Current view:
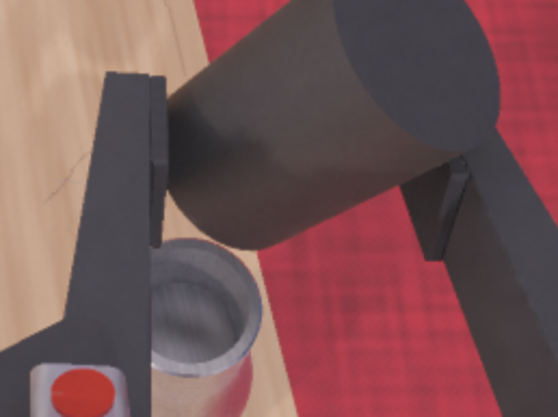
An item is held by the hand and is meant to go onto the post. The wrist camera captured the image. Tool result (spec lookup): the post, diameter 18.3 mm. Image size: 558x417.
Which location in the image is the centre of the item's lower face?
[230, 164]

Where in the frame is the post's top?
[189, 304]

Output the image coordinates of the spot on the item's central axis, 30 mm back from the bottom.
[416, 47]

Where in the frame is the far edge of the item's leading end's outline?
[245, 93]

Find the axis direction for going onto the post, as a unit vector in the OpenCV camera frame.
[-0.03, 0.41, 0.91]

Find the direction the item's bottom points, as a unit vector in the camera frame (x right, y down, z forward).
[-0.51, 0.34, 0.79]

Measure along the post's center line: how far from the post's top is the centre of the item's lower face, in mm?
8.7 mm

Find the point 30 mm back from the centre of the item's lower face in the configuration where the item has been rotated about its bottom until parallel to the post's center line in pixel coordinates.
[273, 20]

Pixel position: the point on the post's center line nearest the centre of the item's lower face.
[196, 280]

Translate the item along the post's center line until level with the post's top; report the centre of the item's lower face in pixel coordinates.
[221, 194]

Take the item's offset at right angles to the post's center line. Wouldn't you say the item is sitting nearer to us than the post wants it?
No

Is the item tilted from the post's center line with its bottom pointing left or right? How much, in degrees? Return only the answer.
Left, 28 deg

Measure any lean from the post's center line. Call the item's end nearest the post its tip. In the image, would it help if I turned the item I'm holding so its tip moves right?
Yes

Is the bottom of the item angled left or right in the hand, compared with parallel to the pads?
Left

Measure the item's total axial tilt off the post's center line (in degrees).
29 deg
